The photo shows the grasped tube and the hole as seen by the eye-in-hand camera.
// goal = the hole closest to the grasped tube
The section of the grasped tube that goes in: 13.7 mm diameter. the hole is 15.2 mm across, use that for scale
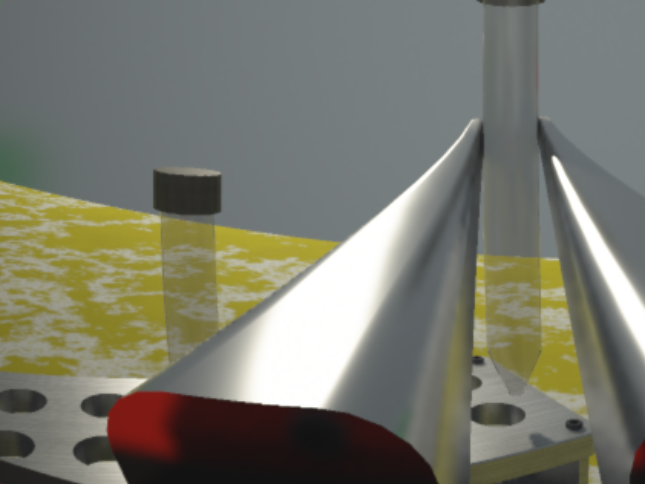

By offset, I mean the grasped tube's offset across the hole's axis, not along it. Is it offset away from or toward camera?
Toward

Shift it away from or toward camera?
Away

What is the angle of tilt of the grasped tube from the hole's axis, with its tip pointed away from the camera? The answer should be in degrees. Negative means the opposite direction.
-1

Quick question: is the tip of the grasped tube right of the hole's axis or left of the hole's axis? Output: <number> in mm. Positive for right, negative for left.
+5.0

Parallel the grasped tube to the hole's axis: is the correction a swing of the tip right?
no

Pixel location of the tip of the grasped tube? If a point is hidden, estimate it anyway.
(515, 393)

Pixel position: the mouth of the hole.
(496, 414)

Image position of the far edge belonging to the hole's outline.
(496, 402)

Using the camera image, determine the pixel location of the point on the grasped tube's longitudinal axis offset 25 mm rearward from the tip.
(513, 302)

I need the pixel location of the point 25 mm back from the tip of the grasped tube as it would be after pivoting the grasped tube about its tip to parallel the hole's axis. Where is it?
(516, 302)

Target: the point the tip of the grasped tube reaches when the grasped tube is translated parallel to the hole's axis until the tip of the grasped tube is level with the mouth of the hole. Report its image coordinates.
(515, 416)
